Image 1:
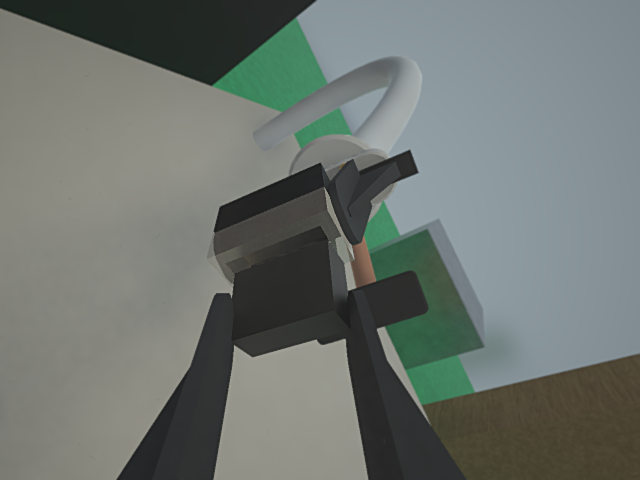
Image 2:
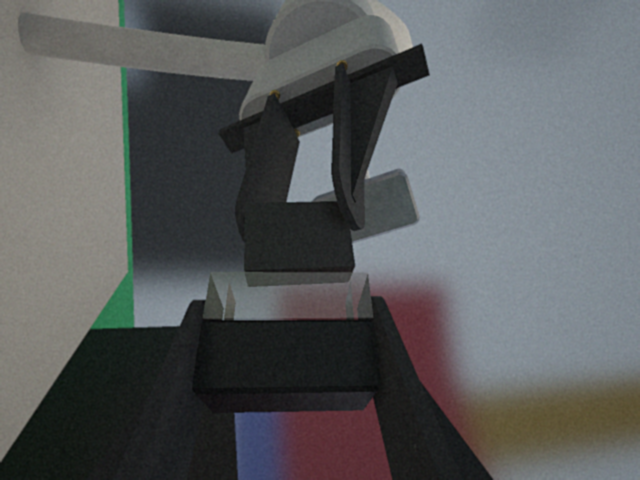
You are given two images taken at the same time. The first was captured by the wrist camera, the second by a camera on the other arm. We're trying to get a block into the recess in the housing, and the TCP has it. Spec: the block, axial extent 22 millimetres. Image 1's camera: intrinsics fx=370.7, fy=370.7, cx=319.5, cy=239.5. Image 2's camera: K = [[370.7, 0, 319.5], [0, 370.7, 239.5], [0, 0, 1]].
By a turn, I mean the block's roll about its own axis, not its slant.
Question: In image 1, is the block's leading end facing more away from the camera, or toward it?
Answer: away
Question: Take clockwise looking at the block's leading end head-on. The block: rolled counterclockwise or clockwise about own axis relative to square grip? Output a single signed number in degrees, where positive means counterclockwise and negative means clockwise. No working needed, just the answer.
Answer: -29
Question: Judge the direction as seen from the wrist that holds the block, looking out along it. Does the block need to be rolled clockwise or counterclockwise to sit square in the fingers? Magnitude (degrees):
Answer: clockwise, 29°
